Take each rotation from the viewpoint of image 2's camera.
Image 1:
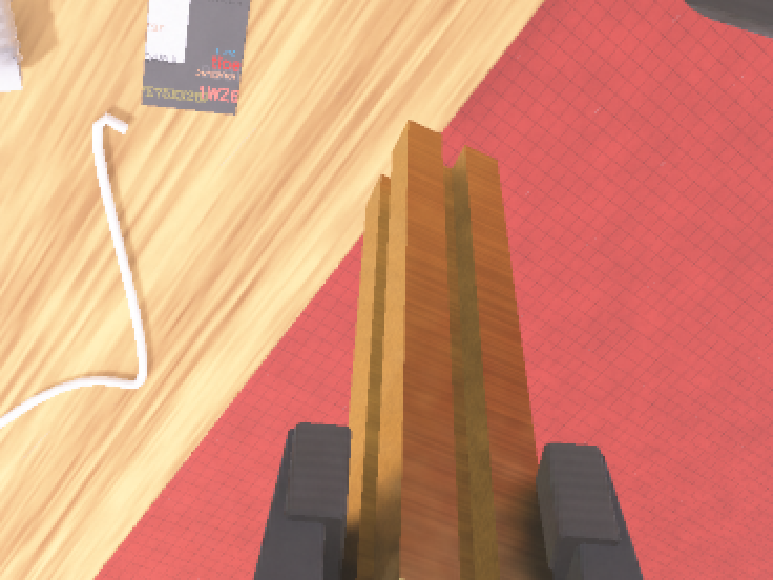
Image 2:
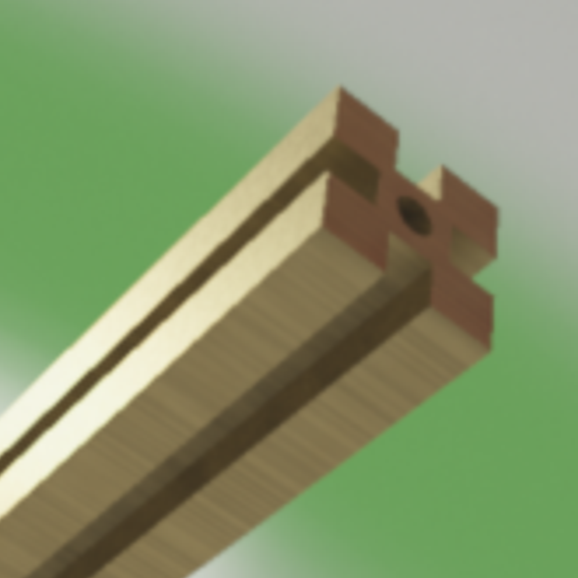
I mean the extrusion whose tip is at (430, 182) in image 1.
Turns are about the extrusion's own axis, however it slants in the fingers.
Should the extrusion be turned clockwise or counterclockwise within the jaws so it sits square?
clockwise
